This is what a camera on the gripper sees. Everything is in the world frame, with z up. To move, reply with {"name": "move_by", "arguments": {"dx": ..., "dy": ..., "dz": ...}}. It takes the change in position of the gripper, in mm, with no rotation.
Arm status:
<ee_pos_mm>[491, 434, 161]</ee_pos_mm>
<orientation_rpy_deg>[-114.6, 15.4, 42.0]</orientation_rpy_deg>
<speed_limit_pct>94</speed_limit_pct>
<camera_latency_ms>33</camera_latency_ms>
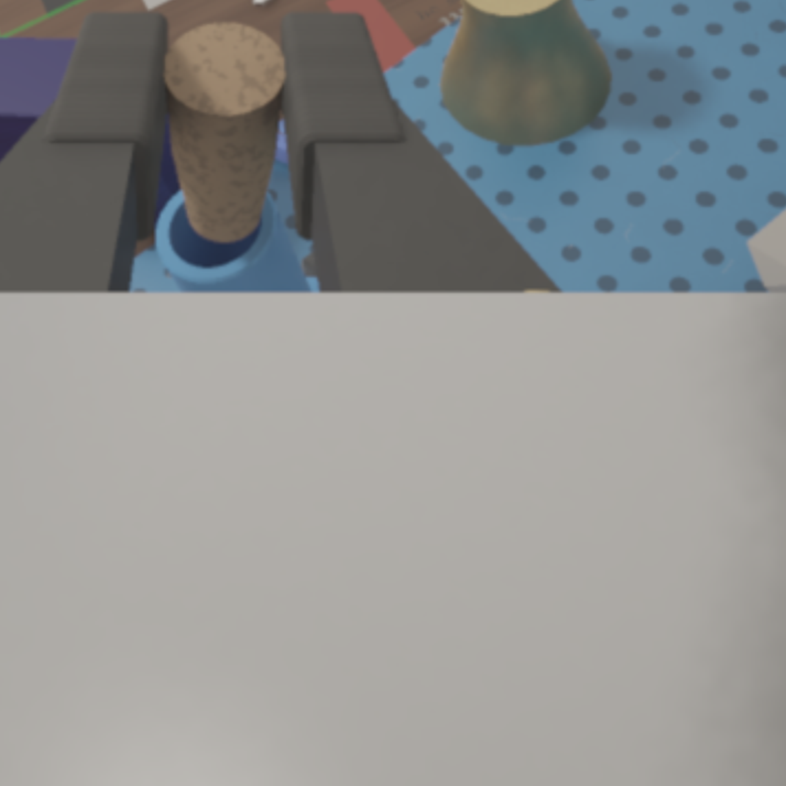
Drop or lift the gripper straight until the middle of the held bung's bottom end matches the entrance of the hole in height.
{"name": "move_by", "arguments": {"dx": 0, "dy": 0, "dz": -2}}
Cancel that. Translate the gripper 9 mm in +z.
{"name": "move_by", "arguments": {"dx": 0, "dy": 0, "dz": 9}}
